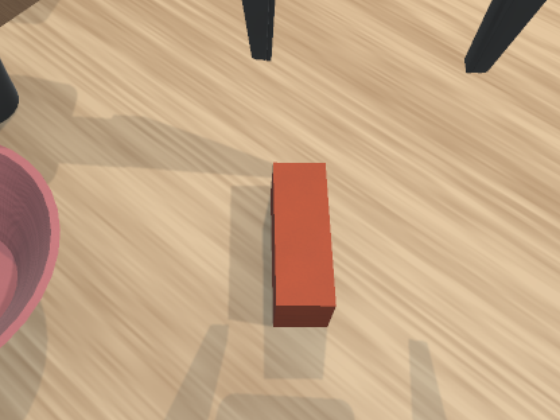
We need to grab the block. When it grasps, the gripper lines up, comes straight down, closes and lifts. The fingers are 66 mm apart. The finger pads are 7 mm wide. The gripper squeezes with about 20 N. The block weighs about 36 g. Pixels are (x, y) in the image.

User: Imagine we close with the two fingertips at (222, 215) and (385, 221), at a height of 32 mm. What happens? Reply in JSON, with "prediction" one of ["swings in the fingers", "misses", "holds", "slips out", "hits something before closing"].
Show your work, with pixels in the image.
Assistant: Way in: clear.
Between the pads: nothing. They close 5 mm short of it.
Answer: {"prediction": "misses"}
